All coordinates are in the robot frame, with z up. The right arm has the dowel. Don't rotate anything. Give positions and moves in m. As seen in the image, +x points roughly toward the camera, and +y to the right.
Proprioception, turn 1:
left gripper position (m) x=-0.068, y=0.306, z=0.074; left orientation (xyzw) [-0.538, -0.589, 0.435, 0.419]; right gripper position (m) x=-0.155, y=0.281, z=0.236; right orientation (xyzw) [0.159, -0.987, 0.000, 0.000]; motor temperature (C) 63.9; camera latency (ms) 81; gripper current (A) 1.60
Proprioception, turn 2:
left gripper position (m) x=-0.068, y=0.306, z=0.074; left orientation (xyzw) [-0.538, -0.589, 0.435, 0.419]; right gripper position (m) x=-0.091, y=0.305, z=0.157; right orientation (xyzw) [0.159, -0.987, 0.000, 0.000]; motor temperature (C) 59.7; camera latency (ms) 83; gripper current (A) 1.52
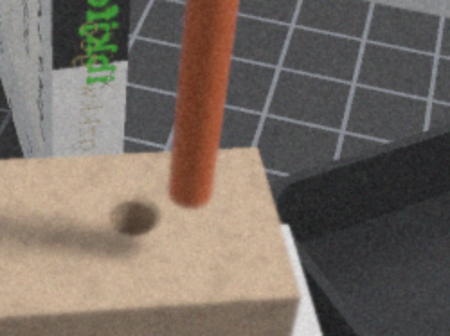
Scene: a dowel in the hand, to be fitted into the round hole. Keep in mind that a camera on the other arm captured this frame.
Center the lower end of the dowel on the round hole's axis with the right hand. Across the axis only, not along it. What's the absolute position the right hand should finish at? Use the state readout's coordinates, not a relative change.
x=-0.096, y=0.298, z=0.157
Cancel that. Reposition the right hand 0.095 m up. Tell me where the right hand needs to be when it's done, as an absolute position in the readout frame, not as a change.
x=-0.091, y=0.305, z=0.252
